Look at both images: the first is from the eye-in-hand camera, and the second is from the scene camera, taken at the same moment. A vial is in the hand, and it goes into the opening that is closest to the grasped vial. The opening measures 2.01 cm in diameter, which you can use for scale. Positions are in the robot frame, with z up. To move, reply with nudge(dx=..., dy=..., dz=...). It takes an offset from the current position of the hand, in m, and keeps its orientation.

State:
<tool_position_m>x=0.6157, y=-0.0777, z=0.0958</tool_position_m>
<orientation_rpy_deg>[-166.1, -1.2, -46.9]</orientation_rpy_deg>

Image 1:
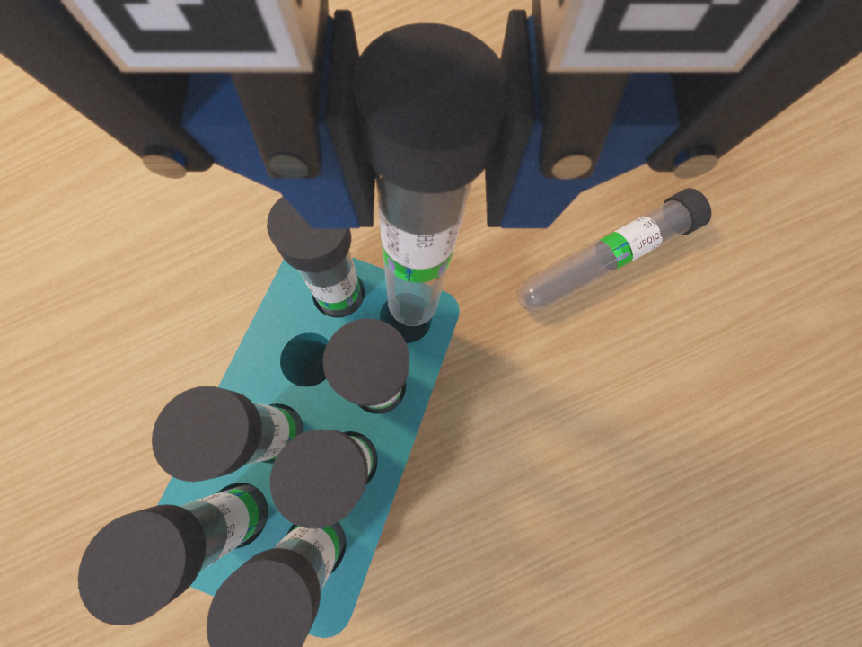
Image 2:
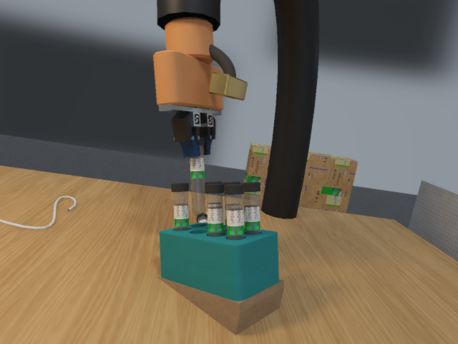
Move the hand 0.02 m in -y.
nudge(dx=0.0000, dy=-0.0200, dz=0.0000)
